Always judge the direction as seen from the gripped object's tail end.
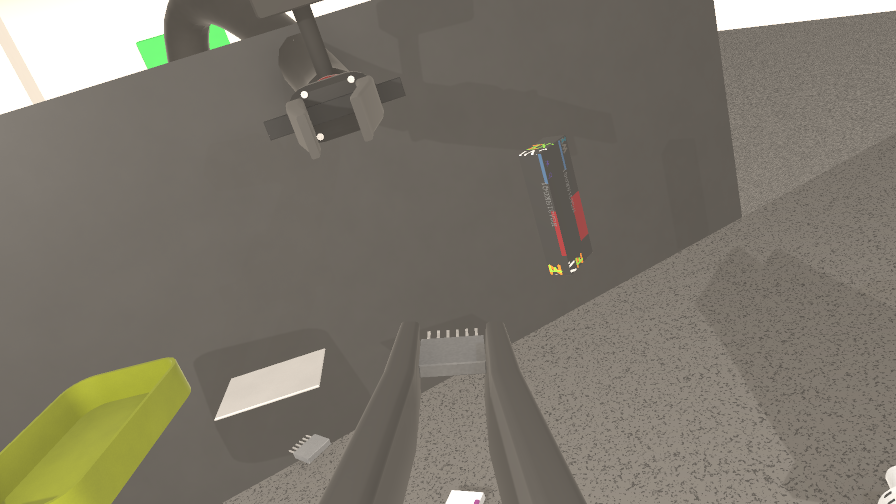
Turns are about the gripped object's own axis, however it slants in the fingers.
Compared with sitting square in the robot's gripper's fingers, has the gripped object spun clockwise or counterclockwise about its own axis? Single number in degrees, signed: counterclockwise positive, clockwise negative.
4

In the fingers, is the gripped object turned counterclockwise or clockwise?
Counterclockwise
